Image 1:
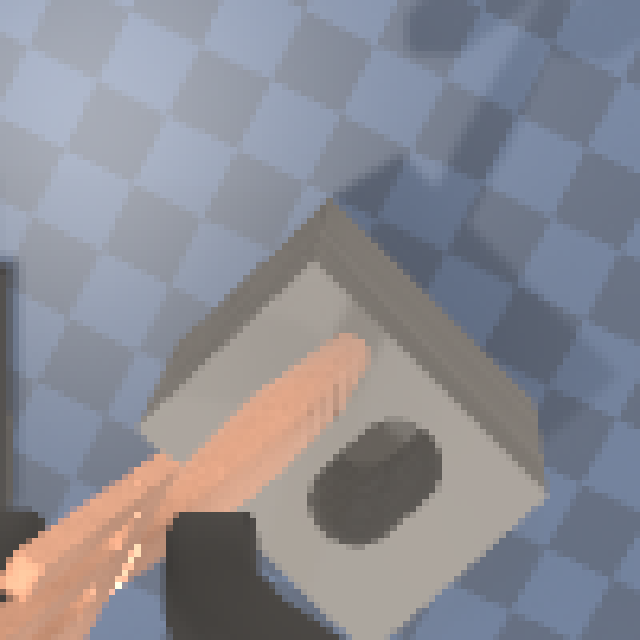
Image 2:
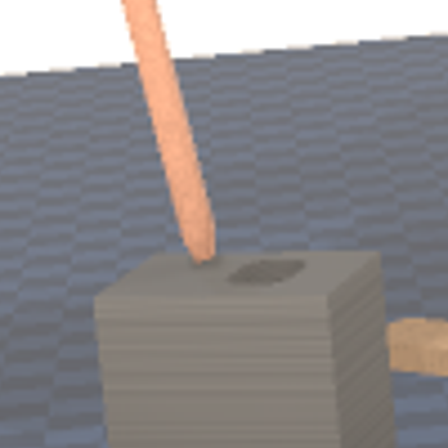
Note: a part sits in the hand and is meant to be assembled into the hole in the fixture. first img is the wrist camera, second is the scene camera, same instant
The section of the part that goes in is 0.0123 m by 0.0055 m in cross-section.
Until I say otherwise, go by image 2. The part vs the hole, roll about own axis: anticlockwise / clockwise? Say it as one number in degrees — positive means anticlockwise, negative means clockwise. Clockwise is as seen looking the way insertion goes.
17

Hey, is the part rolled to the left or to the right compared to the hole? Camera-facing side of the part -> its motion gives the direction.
Right

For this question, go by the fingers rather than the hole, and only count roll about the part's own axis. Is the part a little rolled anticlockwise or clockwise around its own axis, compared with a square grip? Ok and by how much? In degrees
29 degrees clockwise

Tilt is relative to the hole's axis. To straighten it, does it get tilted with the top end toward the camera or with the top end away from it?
Top toward

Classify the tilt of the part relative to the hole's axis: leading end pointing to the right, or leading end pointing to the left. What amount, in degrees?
9 degrees right

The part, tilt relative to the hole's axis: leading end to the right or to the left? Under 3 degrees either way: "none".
Right

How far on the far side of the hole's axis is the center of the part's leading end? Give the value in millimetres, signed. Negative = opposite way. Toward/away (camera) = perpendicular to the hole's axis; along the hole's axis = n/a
11.1

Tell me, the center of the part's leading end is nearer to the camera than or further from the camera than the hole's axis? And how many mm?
11.1 mm further
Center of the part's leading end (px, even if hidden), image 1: (338,375)
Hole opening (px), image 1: (375,483)
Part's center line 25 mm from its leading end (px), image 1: (304,403)
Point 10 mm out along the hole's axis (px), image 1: (372,508)
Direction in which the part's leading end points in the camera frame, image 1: [0.20, 0.04, 0.98]
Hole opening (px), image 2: (266,271)
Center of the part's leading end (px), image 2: (205,256)
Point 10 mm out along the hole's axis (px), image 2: (261,216)
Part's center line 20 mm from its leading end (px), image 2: (177,148)
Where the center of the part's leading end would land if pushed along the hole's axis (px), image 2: (205,263)
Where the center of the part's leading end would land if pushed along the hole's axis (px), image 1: (338,372)

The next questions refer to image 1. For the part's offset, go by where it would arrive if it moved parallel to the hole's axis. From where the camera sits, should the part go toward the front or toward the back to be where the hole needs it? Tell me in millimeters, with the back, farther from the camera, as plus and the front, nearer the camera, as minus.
+13.8 mm

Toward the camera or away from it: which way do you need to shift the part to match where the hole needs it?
Away
